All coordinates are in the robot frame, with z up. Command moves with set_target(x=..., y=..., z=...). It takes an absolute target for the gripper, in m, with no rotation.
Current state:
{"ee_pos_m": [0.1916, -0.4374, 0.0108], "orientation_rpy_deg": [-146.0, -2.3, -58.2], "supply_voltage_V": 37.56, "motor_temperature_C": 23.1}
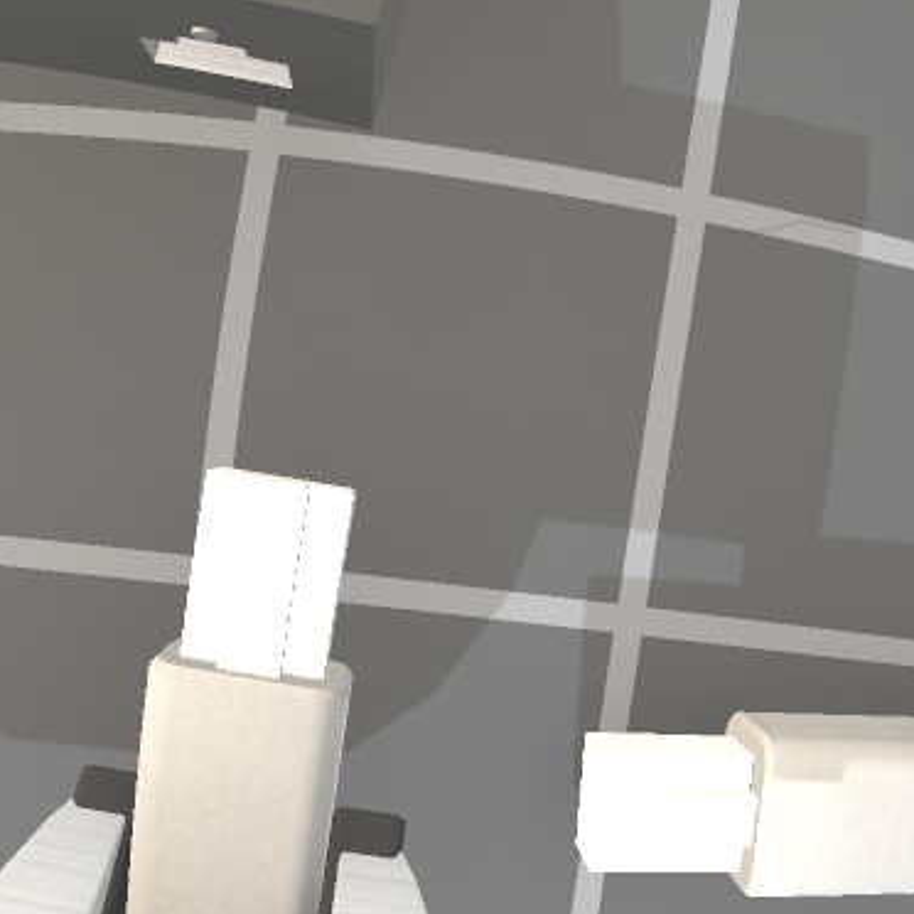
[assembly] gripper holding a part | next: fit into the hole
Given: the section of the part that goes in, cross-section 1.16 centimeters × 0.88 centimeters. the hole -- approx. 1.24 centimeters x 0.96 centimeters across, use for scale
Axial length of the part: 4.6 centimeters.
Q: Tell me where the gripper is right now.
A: [0.1916, -0.4374, 0.0108]
